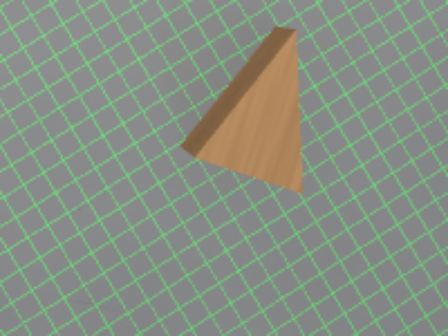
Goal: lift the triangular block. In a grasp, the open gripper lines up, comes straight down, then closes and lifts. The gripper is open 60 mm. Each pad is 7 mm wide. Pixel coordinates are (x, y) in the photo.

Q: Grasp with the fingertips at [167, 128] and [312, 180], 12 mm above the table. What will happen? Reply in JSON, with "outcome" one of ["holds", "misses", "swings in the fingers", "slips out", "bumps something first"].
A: {"outcome": "holds"}
